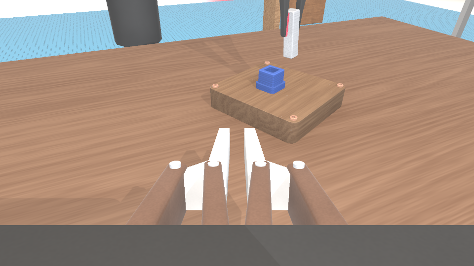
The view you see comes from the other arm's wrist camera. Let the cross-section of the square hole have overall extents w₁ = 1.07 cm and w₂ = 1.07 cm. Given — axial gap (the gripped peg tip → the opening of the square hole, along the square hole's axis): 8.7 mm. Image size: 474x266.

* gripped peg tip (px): [290, 56]
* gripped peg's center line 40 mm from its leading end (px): [292, 10]
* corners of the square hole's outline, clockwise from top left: [263, 69], [270, 66], [279, 69], [272, 72]
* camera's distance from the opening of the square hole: 27.8 cm
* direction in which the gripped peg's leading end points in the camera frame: [0.07, 0.81, 0.58]
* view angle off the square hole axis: 68°
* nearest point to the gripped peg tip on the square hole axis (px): [272, 60]
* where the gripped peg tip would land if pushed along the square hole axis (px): [289, 65]
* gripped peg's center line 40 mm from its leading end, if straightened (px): [295, 10]
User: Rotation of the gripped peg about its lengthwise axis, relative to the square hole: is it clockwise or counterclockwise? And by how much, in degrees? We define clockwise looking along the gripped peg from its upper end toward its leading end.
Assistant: Hard to tell from this view: probably between 11° clockwise and 32° counterclockwise. A closer look or another angle would help.
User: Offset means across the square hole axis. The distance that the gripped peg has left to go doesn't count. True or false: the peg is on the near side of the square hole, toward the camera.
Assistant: False
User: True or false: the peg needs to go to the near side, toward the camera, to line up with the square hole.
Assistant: True
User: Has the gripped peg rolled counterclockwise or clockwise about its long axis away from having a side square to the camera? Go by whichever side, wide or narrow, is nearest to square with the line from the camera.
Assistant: clockwise
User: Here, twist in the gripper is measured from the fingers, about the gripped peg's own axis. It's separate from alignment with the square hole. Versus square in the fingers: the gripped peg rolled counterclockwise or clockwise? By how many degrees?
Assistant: Can't tell exactly from this view: somewhere between 15° clockwise and 28° counterclockwise. A closer look or another angle would help.
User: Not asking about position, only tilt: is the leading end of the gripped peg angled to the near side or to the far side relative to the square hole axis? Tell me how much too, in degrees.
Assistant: far side, 2°
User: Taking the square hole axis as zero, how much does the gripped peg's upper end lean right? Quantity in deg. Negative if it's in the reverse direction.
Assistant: -4
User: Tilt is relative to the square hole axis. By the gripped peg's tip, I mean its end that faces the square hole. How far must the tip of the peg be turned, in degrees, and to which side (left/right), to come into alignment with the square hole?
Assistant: 4 degrees, left
